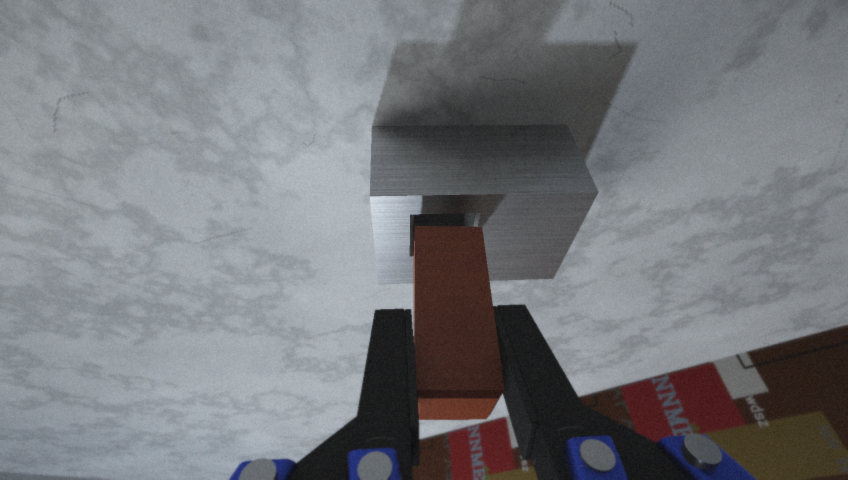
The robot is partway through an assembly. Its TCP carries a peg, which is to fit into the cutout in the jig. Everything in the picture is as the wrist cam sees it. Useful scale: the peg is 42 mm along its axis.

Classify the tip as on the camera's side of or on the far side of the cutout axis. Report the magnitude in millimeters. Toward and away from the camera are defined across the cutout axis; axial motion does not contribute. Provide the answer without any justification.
Camera's side, 4.6 mm

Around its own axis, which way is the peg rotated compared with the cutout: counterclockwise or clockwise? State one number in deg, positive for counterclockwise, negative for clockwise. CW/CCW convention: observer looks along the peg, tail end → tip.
0

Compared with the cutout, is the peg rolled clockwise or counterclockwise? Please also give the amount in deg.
0°

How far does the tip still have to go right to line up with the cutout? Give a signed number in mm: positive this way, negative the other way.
-0.4

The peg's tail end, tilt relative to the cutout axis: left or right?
Left

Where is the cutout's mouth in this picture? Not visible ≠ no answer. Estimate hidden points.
(442, 235)

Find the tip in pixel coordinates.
(445, 243)

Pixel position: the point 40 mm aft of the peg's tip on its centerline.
(455, 400)

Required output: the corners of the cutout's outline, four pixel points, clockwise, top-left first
(413, 216), (476, 215), (468, 252), (412, 254)

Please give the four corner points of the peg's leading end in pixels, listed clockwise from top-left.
(419, 225), (476, 226), (469, 259), (417, 259)

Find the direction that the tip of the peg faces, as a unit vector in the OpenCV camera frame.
[-0.01, -0.78, 0.63]

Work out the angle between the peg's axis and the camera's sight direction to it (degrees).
52°

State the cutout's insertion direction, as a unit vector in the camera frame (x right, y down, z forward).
[-0.06, -0.78, 0.62]

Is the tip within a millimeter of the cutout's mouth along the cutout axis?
No

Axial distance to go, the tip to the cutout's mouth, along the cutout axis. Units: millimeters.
6.4 mm

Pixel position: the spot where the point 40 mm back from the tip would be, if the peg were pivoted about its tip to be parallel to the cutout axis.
(464, 400)
